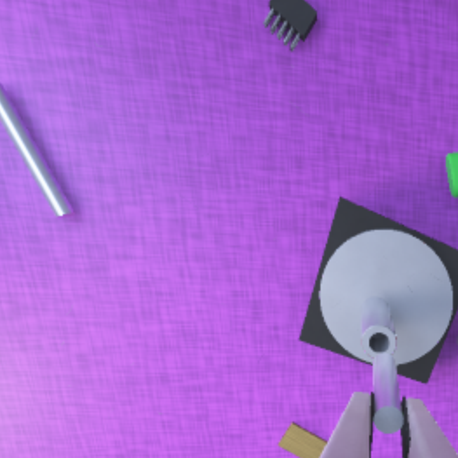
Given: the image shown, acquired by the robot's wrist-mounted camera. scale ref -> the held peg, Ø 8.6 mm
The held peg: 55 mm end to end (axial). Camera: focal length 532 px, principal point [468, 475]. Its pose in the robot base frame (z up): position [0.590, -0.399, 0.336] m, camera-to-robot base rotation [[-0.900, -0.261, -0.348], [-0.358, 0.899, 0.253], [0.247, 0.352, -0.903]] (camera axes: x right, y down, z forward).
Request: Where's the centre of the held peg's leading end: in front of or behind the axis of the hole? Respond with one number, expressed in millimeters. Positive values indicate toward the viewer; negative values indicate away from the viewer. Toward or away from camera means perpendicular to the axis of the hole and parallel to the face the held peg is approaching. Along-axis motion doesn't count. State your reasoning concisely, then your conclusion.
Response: Leading end at [384, 364], hole at [379, 342]
Gap along the axis ≈ 30.1 mm
Pushed straight in, it lands at [381, 340]
Its miss has a component of 1.8 px toward the viewer
Scale that way ≈ 2.32 px/mm
Offset = 1.8 / 2.32 = 0.8 mm
Answer: 0.8
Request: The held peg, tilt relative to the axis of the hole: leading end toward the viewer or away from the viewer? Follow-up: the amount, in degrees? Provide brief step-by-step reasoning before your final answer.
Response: Leading end at [384, 364]
50 mm back along its center line: [388, 413]
If it were straight, that would be at [391, 419]
The difference has a component of 6.0 px toward the viewer
At about 3.07 px/mm, that's 6.0 / 3.07 = 2.0 mm
Its back end leans asin(2.0 / 50) = 2° that way, so its leading end points away from the viewer
Answer: Away, 2 deg
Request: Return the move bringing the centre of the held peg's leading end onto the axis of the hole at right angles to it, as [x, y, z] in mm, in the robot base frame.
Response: [0.3, 1.0, -0.2]
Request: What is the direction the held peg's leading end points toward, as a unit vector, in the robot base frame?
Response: [-0.03, -0.15, -0.99]
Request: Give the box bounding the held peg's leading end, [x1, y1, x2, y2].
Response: [372, 353, 395, 375]
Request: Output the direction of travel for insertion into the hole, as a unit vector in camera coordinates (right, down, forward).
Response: [-0.18, -0.51, 0.84]
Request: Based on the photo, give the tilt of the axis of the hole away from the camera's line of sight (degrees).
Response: 17 deg
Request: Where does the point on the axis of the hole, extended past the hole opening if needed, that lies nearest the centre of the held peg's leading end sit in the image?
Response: [382, 366]
